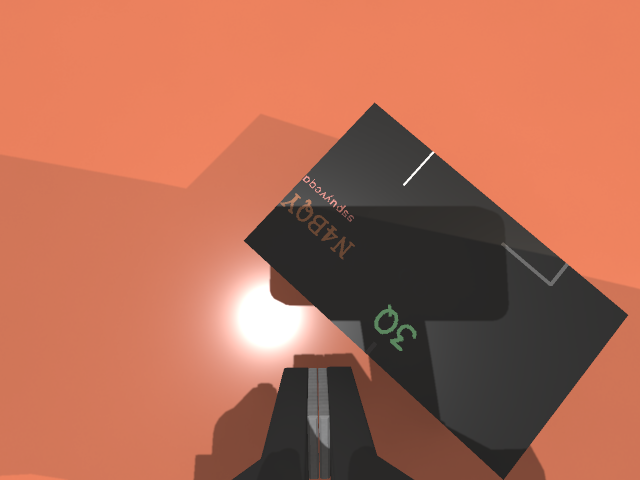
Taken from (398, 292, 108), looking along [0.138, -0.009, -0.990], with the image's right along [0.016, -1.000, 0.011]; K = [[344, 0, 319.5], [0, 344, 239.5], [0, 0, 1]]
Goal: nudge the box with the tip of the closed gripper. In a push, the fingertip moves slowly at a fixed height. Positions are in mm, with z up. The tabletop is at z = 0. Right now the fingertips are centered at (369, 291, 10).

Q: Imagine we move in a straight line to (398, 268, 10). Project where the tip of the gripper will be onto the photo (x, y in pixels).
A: (400, 290)

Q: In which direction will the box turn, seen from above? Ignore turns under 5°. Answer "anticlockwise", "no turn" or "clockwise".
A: no turn

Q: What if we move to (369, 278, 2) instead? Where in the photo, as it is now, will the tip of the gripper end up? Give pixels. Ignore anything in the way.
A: (362, 386)
